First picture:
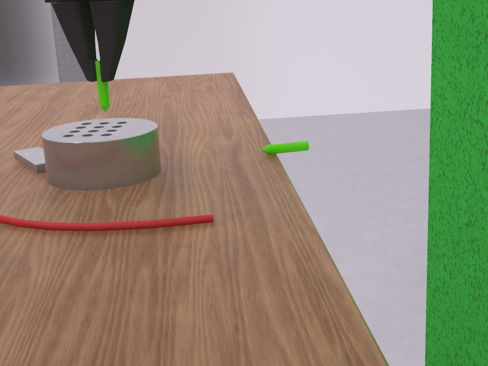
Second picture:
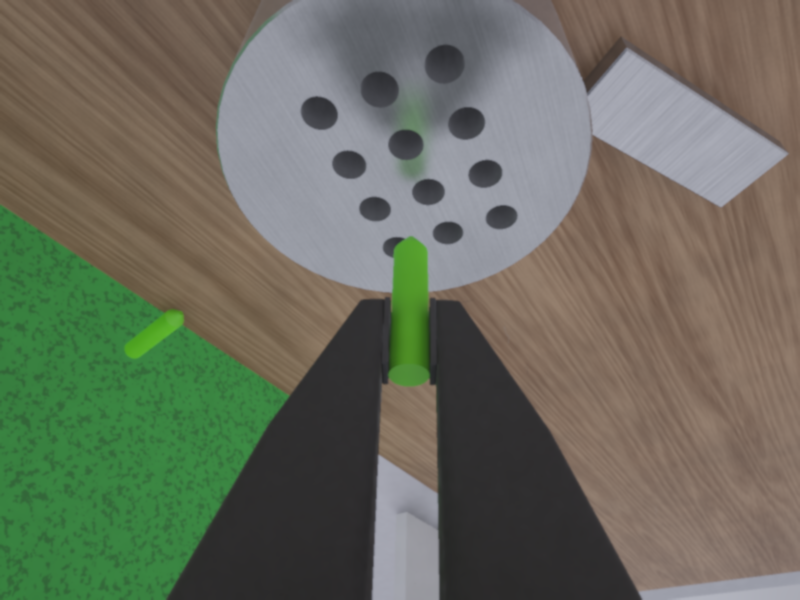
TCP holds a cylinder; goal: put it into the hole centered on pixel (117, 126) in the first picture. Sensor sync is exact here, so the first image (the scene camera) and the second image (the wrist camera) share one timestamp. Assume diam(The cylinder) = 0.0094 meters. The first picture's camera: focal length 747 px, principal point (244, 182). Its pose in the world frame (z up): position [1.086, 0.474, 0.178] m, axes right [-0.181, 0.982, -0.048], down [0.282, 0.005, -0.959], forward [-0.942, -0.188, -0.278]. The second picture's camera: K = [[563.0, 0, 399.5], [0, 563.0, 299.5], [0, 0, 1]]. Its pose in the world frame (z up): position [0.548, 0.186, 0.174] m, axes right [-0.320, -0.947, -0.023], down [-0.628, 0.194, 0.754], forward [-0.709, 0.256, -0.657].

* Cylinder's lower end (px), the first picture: (105, 111)
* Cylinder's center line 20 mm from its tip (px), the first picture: (103, 89)
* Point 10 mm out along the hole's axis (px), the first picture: (116, 115)
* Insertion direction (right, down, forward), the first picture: [0.05, 0.96, 0.28]
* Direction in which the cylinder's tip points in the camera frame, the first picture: [0.05, 0.96, 0.28]
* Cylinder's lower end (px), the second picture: (411, 238)
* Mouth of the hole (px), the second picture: (375, 209)
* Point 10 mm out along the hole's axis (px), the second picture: (373, 231)
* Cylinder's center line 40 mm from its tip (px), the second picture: (409, 353)
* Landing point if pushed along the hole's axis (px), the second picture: (411, 207)
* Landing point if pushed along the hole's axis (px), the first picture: (106, 126)
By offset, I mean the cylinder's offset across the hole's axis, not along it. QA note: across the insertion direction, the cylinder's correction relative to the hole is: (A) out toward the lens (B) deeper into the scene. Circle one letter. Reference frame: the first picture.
A
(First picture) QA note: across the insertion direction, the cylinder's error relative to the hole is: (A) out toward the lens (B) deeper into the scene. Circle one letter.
B
